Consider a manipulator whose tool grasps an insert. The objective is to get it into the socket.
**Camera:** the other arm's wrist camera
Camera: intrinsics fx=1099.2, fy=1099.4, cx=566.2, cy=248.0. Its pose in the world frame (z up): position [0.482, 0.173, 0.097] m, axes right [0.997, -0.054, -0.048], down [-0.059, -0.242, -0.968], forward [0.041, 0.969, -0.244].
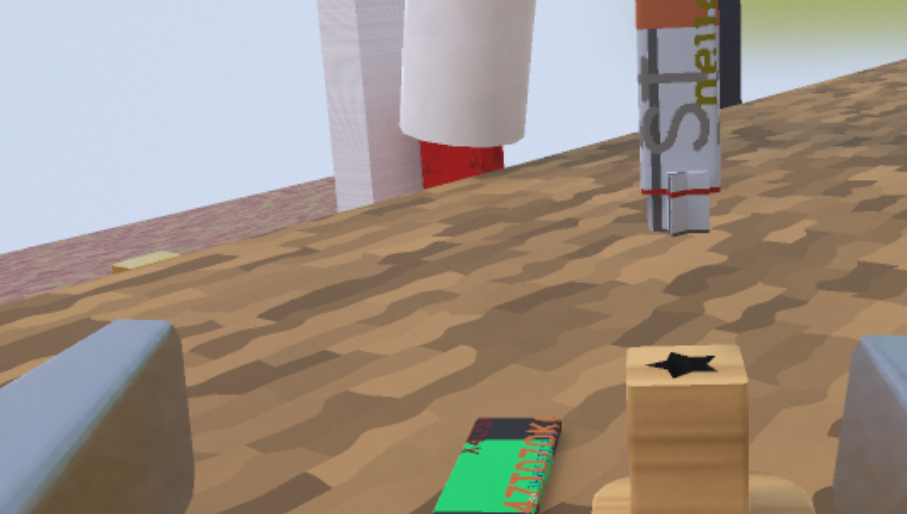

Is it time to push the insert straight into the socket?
Yes. It's lined up and straight, so push it straight in.
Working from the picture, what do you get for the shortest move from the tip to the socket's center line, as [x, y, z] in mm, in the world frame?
[0.0, 0.0, 0.0]
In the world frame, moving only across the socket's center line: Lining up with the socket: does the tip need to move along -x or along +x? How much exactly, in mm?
0.0 mm
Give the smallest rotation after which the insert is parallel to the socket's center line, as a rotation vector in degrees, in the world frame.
[0, 0, 0]
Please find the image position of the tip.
(681, 229)
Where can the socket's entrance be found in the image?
(684, 364)
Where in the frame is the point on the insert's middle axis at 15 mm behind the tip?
(679, 118)
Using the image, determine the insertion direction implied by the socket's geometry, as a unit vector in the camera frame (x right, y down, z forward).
[0.05, 0.97, 0.24]
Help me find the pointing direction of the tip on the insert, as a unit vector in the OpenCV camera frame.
[0.05, 0.97, 0.24]
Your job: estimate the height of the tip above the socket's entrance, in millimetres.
19.1
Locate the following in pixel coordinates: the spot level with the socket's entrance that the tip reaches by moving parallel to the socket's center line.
(684, 364)
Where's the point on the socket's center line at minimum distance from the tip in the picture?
(681, 229)
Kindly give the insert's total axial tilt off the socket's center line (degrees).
0
